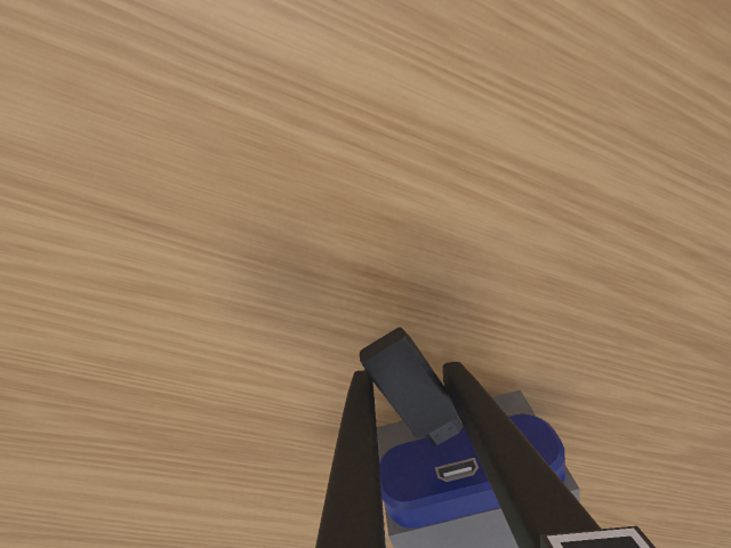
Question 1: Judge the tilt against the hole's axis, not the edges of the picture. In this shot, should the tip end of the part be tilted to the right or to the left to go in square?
It should be tilted to the left.
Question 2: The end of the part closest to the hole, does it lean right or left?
It leans right.
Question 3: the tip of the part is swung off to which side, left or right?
right
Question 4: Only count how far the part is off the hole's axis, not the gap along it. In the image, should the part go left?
No
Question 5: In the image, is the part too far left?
Yes
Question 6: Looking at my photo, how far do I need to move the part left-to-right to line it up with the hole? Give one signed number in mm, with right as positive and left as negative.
+1 mm
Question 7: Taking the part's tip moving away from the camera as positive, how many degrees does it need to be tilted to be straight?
7°
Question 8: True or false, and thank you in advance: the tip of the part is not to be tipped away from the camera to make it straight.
False
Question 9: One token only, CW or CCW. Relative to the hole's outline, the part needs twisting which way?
CW
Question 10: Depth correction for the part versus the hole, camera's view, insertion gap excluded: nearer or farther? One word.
nearer
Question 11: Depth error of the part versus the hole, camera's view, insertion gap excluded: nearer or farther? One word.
farther
